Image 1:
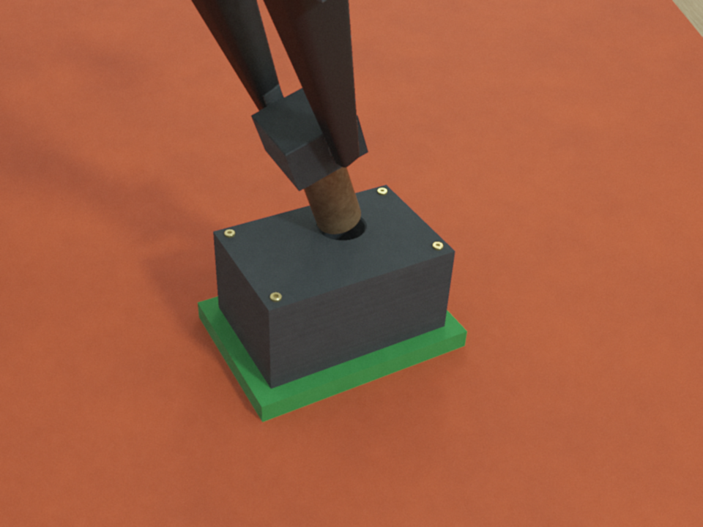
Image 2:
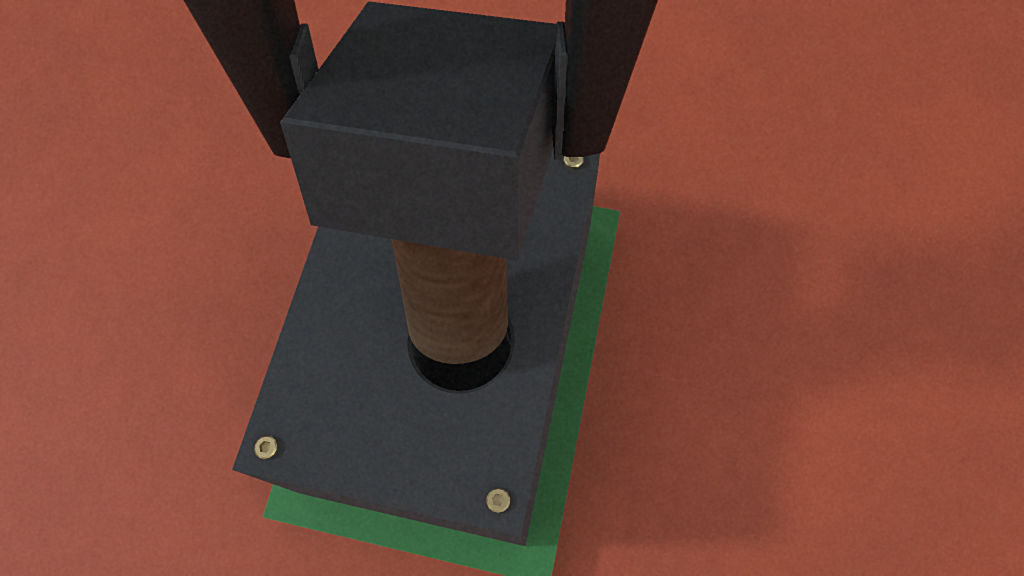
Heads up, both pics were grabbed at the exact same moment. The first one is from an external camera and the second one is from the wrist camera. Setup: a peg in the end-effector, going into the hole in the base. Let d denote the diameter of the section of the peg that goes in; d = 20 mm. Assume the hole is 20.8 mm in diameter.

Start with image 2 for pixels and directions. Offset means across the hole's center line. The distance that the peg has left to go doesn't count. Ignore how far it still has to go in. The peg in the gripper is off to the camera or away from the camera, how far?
Away from the camera, 1.5 mm.

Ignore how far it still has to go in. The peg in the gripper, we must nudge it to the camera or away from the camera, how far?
To the camera, 1.5 mm.

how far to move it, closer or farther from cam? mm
closer, 1.5 mm

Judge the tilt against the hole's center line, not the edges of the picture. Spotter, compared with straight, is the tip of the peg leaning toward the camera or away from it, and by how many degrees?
Toward the camera, 17.3°

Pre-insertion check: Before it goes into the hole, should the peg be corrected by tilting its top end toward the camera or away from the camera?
Its top end should be tilted 17.3° toward the camera.

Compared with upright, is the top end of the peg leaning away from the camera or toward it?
away

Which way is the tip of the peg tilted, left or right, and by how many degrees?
Left, 7.8 degrees

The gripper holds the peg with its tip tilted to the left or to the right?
The tip is tilted to the left.
